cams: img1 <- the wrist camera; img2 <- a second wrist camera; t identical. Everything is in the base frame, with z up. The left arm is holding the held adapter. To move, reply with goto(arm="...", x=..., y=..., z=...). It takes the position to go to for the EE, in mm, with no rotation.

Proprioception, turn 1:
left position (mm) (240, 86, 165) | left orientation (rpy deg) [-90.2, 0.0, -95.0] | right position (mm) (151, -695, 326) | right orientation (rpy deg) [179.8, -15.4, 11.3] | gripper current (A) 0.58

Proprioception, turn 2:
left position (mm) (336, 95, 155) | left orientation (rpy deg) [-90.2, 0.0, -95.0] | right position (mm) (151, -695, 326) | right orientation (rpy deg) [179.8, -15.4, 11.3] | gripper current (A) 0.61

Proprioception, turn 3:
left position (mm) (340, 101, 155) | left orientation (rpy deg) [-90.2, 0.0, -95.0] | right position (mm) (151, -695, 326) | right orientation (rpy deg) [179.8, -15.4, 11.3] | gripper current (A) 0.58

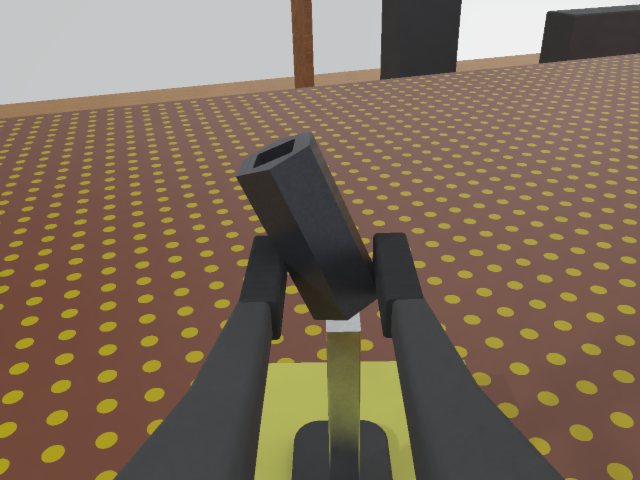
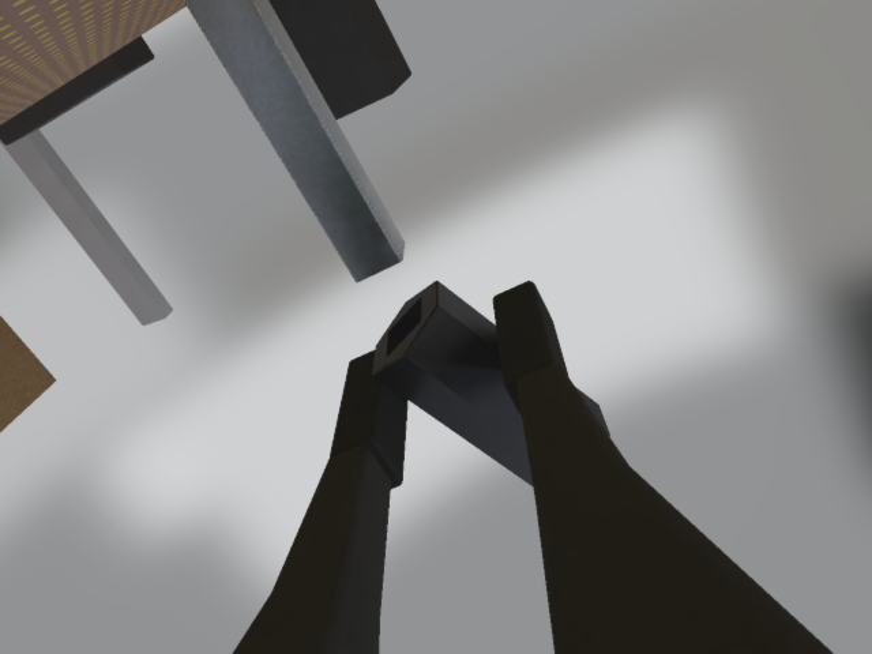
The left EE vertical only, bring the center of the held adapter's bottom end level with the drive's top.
goto(arm="left", x=340, y=101, z=144)
